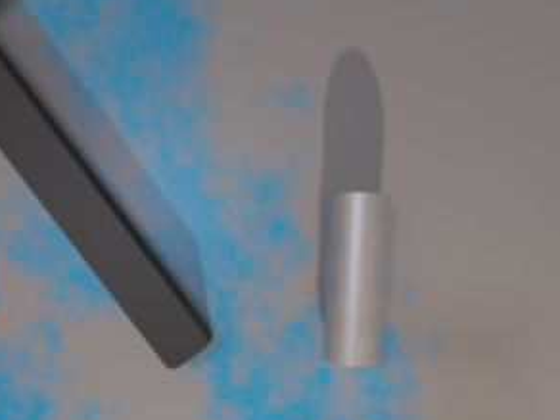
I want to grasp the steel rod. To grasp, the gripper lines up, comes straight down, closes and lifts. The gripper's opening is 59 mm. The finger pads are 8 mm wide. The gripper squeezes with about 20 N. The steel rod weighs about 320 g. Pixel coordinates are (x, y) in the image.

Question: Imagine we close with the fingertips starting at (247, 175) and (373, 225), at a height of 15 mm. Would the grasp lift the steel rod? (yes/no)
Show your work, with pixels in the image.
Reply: Way in: a finger hits the steel rod at (375, 231).
Answer: no
